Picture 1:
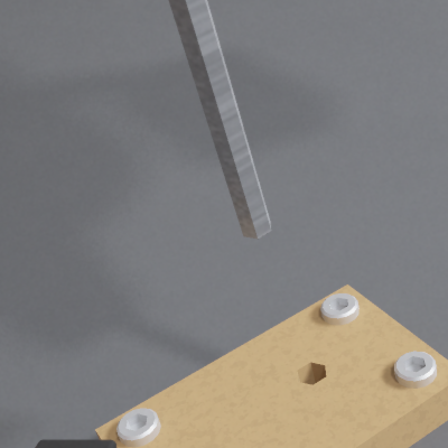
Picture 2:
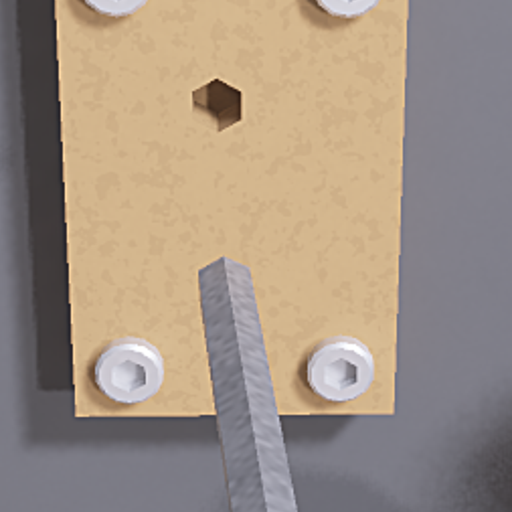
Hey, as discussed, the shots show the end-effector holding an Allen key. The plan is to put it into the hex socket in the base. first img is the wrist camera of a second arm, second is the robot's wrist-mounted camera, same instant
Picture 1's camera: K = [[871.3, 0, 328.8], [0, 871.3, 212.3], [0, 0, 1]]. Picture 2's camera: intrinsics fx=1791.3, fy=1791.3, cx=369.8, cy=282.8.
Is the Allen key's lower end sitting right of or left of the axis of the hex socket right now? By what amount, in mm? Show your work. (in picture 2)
Leading end at [223, 280], hex socket at [217, 105]
Gap along the axis ≈ 31.0 mm
Pushed straight in, it lands at [227, 141]
Its miss has a component of 11.4 px right
Scale that way ≈ 10.85 px/mm
Offset = 11.4 / 10.85 = 1.1 mm
So: 1.1 mm right
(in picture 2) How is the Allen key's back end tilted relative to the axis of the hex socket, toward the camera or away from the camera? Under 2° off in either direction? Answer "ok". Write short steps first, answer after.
If it were straight, the Allen key would be seen about 25° from end-on
It's seen about 29° from end-on
Its back end leans 29 - 25 = 4° away from the camera, so its leading end points toward the camera
So: away
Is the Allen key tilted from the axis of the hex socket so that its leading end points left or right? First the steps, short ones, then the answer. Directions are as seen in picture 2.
Leading end at [223, 280]
20 mm back along its center line: [247, 423]
If it were straight, that would be at [220, 404]
The difference has a component of 27.8 px right
At about 14.88 px/mm, that's 27.8 / 14.88 = 1.9 mm
Its back end leans asin(1.9 / 20) = 5° that way, so its leading end points left
So: left
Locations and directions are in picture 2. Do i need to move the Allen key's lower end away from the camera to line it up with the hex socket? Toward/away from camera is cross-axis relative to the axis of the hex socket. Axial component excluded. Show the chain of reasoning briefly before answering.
Picture 2: leading end at [223, 280], hex socket at [217, 105]
Picture 1: leading end at [257, 229], hex socket at [311, 373]
Let g be the gap along the axis, d the offset away from picture 2's camera, and s the offset to the right in picture 2
s ≈ 1.1 mm
In picture 2 it looks 13.4 mm out along the axis: 0.33 g + 0.94 d - 0.01 s = 13.4
In picture 1 it looks 21.0 mm out along the axis: 0.73 g - 0.26 d - 0.63 s = 21.0
Solving: g = 30.9 mm, d = 3.4 mm
So: no
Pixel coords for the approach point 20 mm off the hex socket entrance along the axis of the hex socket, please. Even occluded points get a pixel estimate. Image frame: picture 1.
[288, 277]
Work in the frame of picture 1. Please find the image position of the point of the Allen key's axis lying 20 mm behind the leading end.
[221, 112]
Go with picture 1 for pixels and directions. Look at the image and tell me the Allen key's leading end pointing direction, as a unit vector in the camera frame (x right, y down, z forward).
[0.17, 0.75, 0.64]
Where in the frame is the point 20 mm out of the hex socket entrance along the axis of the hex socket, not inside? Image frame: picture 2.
[213, 185]
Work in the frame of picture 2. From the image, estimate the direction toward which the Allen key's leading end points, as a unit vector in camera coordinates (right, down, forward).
[-0.15, -0.48, 0.86]
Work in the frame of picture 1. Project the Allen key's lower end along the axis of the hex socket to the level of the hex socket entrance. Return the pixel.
[297, 387]
